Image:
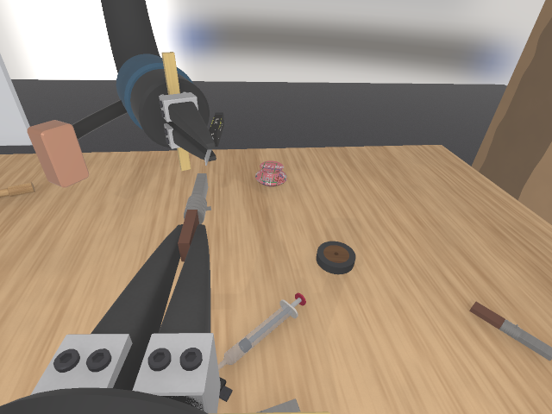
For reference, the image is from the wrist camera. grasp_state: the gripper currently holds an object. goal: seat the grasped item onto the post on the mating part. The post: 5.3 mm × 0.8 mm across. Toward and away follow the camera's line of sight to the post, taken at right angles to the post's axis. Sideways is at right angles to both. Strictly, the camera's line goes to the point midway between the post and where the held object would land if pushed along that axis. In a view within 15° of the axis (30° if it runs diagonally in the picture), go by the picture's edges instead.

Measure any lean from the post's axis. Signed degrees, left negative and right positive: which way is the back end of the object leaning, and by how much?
+2°
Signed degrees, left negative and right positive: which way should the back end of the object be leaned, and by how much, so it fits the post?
-2°
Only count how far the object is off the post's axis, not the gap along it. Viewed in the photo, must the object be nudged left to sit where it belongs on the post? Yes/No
Yes
